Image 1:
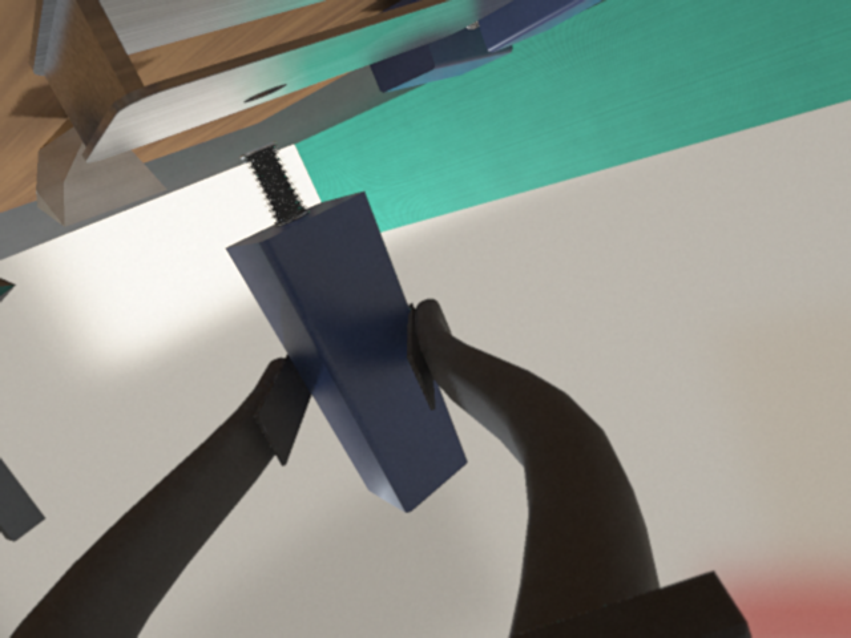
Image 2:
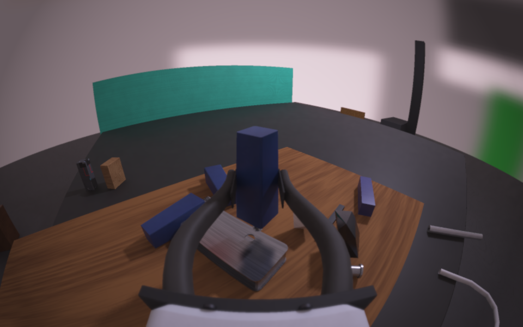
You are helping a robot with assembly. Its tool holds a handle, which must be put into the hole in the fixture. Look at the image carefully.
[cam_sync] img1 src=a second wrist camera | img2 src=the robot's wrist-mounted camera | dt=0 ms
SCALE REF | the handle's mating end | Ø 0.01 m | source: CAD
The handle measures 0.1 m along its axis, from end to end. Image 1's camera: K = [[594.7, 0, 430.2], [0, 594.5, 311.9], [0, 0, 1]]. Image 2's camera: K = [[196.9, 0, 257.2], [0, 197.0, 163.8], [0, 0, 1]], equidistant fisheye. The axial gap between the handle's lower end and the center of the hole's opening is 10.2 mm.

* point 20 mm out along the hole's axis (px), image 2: [249, 223]
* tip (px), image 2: [257, 228]
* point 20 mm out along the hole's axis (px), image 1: [303, 175]

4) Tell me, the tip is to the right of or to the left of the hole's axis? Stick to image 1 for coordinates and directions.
left

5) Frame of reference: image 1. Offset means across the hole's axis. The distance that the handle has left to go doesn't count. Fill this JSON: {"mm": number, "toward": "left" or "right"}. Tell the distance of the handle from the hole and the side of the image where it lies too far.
{"mm": 7.1, "toward": "left"}
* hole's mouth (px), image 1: [265, 93]
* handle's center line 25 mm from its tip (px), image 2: [257, 209]
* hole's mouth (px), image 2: [249, 237]
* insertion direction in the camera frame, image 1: [-0.38, -0.87, -0.30]
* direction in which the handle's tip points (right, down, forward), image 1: [-0.38, -0.87, -0.30]
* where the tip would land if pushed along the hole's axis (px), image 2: [257, 235]
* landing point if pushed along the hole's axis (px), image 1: [238, 107]
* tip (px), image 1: [258, 148]

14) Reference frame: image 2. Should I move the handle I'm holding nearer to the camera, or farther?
I should move it nearer.

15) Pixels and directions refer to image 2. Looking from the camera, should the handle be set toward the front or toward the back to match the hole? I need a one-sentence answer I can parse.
It should be set toward the front.
